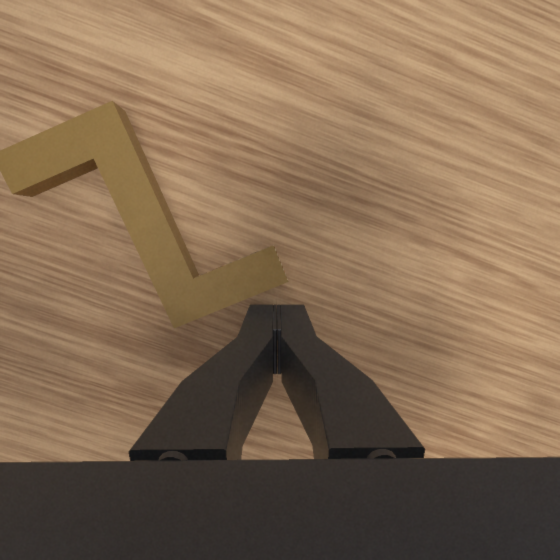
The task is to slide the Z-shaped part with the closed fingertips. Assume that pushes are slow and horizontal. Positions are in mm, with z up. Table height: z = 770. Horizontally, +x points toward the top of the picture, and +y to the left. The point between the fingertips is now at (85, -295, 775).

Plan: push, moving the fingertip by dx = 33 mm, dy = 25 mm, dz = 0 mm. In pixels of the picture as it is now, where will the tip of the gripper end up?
(212, 243)

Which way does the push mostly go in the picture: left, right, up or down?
up

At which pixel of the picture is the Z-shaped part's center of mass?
(149, 220)

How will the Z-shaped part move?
It slides, and turns counterclockwise by about 10° (seen from above).
